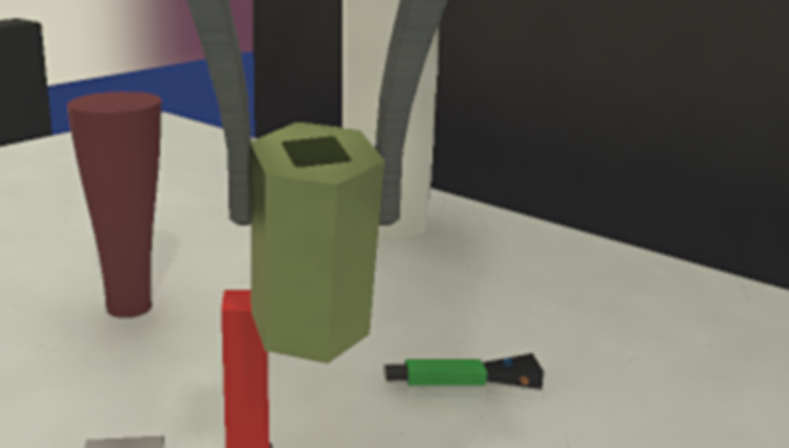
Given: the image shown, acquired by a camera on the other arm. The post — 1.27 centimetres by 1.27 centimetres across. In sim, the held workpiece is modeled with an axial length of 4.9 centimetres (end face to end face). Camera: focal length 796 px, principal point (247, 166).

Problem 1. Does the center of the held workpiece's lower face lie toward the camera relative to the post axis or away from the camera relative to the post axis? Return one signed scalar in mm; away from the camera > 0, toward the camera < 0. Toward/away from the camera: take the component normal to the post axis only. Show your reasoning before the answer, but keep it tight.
Bottom at (309, 323), post at (244, 299)
Gap along the axis ≈ 4.2 mm
Pushed straight on, it lands at (309, 338)
Its miss has a component of 38.4 px toward the camera
Scale that way ≈ 1.82 px/mm
Offset = 38.4 / 1.82 = 21.1 mm
So: -21.1
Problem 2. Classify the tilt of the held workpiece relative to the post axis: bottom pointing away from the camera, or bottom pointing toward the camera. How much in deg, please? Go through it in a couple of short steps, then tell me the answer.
If it were straight, the held workpiece would be seen about 61° from end-on
It's seen about 50° from end-on
Its tail end leans 61 - 50 = 11° toward the camera, so its bottom points away from the camera
So: Away, 11 degrees
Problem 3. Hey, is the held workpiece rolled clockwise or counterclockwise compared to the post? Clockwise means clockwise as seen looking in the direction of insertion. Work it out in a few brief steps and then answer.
Across its bottom, its midline runs from (258, 331) to (359, 315)
Matched to the post, that would run from (256, 322) to (362, 324)
So it's rolled about 15° counterclockwise
So: Counterclockwise
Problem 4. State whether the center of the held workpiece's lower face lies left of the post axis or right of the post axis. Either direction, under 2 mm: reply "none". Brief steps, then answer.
Bottom at (309, 323), post at (244, 299)
Gap along the axis ≈ 4.2 mm
Pushed straight on, it lands at (309, 338)
Its miss has a component of 64.0 px right
Scale that way ≈ 3.75 px/mm
Offset = 64.0 / 3.75 = 17.1 mm
So: Right
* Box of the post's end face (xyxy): [220, 289, 267, 310]
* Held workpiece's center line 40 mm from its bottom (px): (314, 186)
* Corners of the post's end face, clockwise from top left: (223, 289), (267, 289), (267, 310), (220, 310)
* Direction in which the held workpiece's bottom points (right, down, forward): [0.01, 0.88, 0.48]
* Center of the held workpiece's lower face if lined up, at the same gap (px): (244, 286)
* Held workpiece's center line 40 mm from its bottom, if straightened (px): (310, 173)
